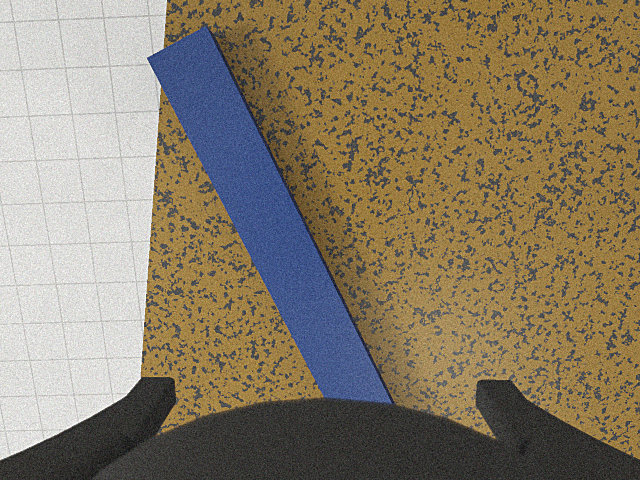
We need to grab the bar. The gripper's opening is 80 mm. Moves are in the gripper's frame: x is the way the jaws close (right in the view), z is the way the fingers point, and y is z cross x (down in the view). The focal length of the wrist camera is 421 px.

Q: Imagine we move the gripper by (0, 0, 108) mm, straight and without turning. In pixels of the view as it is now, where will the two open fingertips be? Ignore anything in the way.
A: (248, 278) and (402, 278)

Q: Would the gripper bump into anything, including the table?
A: No

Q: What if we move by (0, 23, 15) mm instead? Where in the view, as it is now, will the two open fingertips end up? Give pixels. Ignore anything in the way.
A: (197, 430) and (453, 432)

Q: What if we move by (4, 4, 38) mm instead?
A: (225, 342) and (448, 344)
